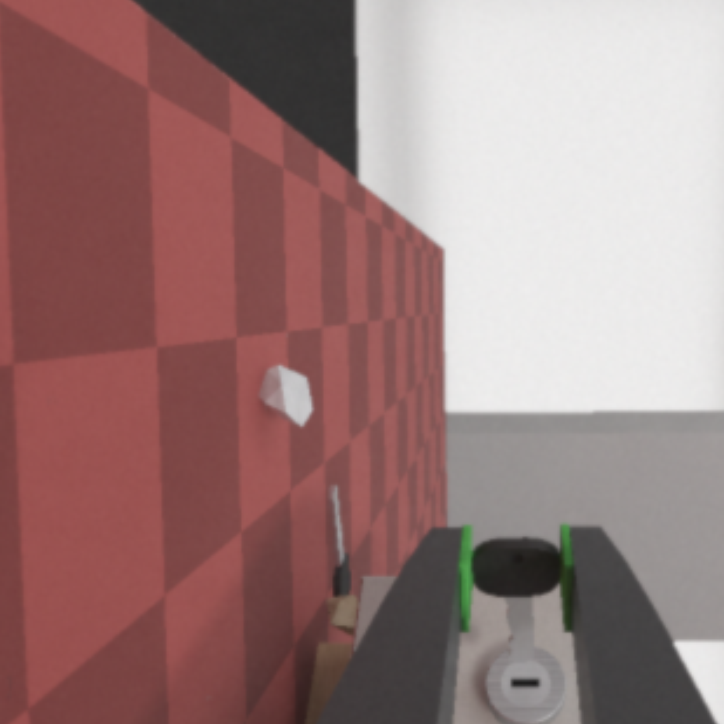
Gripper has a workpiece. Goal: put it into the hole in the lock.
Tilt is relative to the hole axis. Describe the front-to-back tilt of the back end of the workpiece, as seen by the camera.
Leaning away from the camera
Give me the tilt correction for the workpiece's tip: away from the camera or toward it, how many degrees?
Away from the camera, 2°
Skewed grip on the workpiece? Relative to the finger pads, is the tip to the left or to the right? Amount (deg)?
1 degree right
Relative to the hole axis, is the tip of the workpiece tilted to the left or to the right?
Right
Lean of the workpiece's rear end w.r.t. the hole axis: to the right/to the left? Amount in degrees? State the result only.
2 degrees left
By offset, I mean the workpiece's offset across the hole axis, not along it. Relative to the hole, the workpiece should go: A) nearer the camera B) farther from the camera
A
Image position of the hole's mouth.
(525, 682)
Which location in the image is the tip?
(520, 659)
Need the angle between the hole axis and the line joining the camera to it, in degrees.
24
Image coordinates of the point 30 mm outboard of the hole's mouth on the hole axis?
(526, 630)
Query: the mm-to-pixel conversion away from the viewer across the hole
3.6
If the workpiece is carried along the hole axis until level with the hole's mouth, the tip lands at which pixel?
(520, 678)
